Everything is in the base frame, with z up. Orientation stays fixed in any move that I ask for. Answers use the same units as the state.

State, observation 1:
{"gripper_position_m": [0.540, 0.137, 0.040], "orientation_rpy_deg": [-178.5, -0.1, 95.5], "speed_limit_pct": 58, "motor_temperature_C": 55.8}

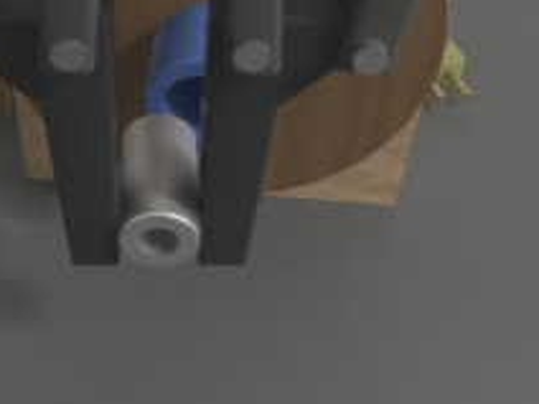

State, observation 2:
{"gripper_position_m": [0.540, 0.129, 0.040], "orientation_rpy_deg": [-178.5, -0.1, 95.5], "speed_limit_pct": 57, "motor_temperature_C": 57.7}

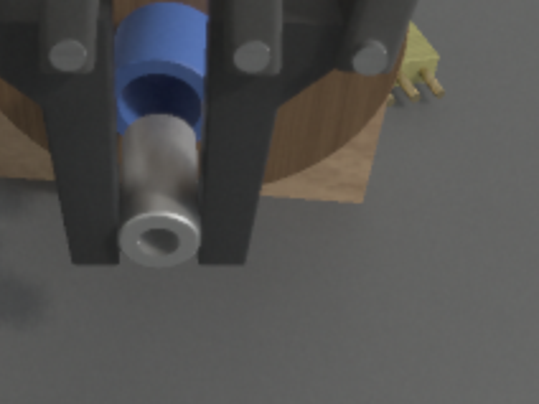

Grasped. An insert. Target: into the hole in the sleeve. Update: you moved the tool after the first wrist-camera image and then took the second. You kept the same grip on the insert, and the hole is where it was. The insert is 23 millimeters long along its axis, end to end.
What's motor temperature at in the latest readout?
57.7 C

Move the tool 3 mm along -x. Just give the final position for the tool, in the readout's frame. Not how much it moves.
[0.537, 0.129, 0.040]
